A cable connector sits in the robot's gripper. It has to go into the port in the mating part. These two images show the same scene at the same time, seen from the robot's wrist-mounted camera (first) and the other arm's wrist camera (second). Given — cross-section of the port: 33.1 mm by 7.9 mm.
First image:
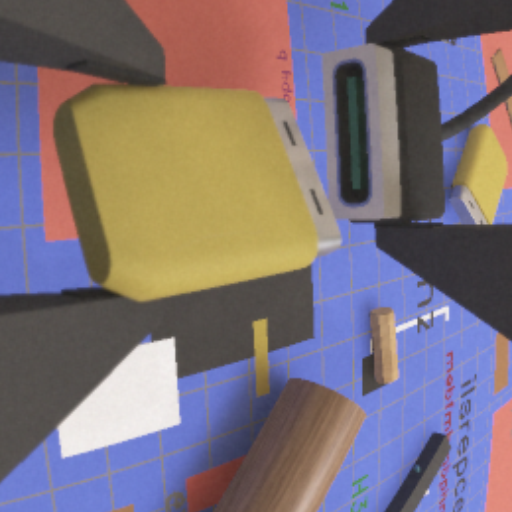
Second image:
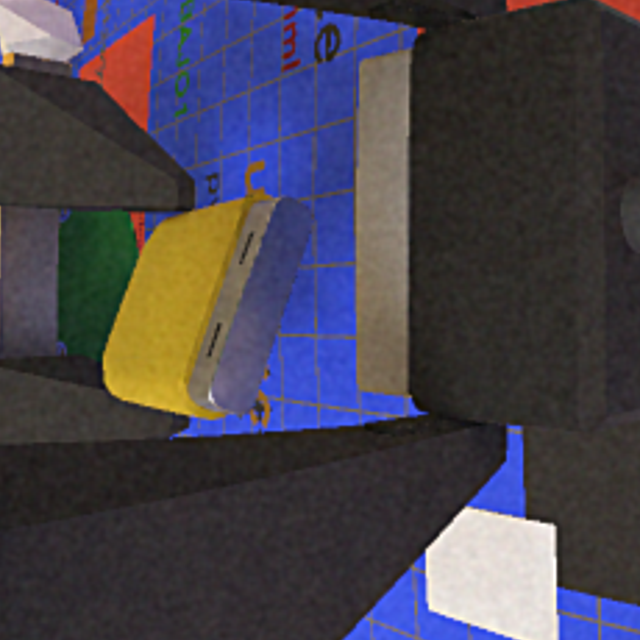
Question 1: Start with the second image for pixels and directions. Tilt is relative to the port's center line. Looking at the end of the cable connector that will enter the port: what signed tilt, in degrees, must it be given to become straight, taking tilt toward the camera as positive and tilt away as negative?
-7°
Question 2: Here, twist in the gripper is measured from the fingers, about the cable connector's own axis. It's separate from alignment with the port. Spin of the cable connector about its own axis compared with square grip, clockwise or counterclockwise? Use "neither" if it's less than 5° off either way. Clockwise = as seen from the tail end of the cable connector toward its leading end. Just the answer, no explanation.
Counterclockwise
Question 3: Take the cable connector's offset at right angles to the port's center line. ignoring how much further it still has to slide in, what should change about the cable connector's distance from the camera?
make it farther
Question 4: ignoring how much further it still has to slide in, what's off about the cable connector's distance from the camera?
it's too close
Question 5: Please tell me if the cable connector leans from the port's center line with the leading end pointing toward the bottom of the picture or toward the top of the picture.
Up
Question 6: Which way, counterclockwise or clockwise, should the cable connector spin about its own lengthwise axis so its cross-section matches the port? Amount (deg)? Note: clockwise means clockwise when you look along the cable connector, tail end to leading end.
23° clockwise
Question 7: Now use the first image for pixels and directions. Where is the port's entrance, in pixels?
(352, 132)
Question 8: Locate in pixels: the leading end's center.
(302, 174)
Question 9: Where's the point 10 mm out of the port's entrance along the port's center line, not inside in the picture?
(328, 129)
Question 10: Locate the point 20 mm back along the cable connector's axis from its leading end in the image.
(224, 180)
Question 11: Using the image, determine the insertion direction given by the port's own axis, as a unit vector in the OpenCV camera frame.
[0.72, 0.01, 0.69]
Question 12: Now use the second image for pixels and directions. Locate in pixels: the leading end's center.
(263, 303)
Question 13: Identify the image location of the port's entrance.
(400, 225)
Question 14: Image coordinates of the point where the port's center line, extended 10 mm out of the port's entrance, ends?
(347, 228)
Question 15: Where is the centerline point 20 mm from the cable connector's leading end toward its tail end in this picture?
(204, 305)
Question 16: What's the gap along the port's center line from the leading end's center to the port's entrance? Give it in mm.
24.6 mm
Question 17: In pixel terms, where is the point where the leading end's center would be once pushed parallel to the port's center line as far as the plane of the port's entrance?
(382, 308)
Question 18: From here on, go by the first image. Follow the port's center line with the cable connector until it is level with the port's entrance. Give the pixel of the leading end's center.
(366, 176)
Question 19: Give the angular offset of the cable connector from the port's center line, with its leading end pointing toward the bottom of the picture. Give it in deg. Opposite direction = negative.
-4
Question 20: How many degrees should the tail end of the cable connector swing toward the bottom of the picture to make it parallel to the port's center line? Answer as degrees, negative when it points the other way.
-4
